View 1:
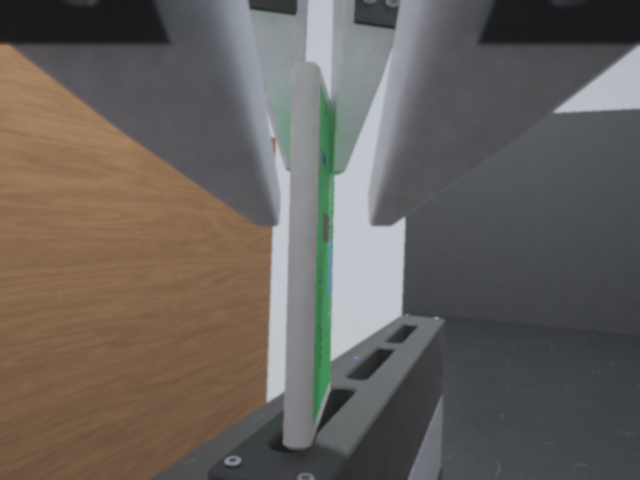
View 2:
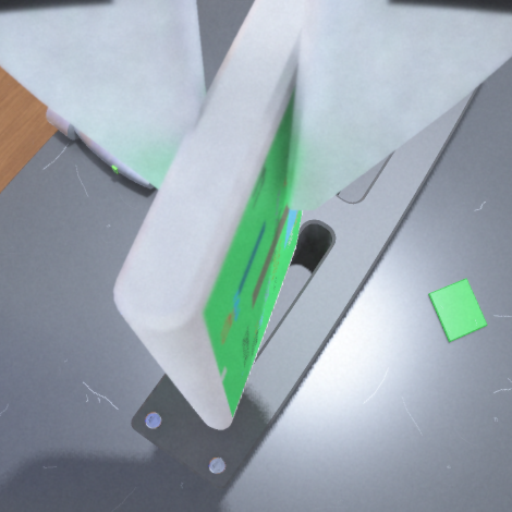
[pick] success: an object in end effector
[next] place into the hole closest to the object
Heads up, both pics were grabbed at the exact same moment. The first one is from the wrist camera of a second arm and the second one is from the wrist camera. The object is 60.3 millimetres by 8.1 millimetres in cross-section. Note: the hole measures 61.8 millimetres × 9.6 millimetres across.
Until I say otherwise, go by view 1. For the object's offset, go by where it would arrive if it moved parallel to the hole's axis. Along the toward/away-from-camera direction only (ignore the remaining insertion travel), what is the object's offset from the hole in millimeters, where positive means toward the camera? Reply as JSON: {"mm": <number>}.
{"mm": 6.5}
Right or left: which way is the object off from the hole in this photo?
It's off to the left.
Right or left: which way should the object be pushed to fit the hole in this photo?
It should be pushed to the right.
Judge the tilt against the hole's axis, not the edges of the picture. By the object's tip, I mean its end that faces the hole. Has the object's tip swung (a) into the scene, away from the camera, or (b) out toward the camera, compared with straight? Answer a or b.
b
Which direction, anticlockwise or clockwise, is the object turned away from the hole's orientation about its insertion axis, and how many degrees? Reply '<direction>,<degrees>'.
anticlockwise,14
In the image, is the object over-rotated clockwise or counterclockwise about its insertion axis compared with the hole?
counterclockwise
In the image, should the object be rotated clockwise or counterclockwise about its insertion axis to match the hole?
clockwise
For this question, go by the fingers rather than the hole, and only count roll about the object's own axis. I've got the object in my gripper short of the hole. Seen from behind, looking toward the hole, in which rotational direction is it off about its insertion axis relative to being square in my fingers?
Clockwise
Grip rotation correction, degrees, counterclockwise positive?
+20°
